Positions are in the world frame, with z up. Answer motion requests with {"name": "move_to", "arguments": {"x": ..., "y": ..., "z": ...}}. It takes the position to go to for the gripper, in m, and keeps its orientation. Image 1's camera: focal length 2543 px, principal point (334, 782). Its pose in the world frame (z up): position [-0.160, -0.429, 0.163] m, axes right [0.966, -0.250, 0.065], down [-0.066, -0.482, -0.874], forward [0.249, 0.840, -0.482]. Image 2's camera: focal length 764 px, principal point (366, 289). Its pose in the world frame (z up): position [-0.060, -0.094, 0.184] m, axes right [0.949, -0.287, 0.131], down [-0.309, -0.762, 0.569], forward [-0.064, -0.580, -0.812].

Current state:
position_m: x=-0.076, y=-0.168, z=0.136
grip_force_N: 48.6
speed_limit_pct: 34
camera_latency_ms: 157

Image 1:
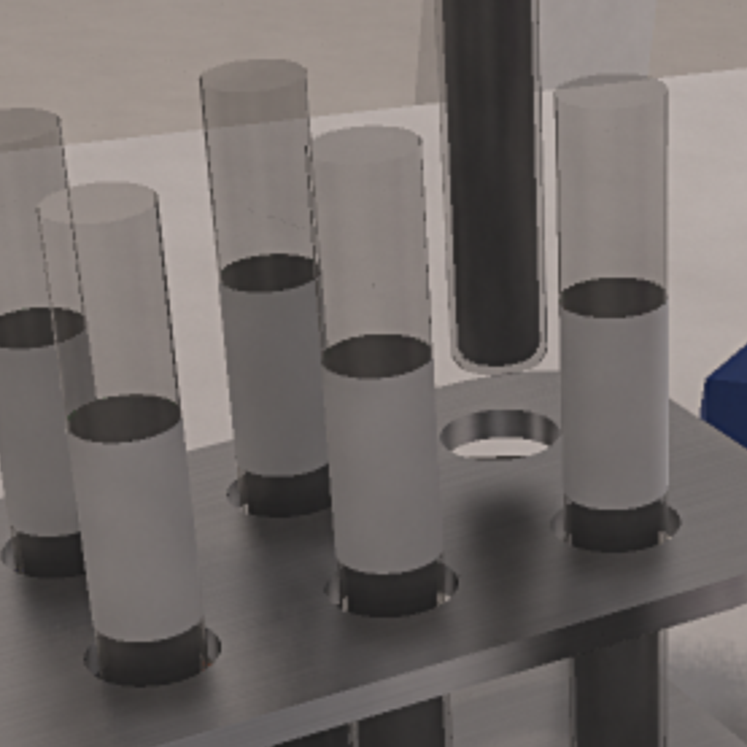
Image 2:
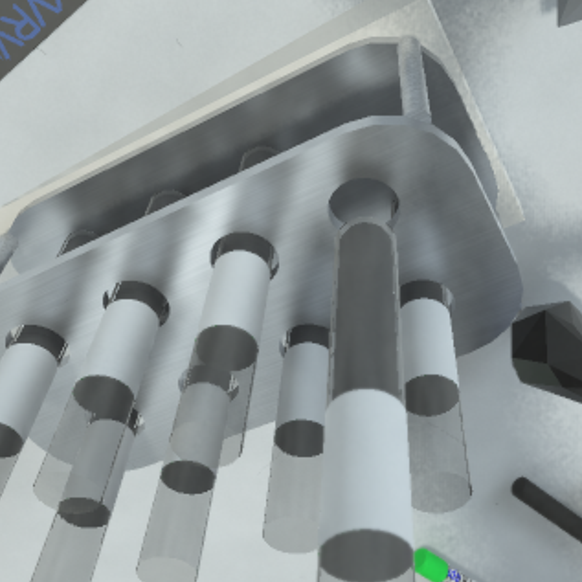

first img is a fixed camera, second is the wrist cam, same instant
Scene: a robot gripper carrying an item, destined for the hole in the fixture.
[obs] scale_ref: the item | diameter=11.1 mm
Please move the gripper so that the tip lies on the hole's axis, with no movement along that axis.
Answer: {"name": "move_to", "arguments": {"x": -0.076, "y": -0.168, "z": 0.136}}

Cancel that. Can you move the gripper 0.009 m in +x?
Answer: {"name": "move_to", "arguments": {"x": -0.067, "y": -0.168, "z": 0.136}}

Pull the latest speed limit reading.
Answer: 34%
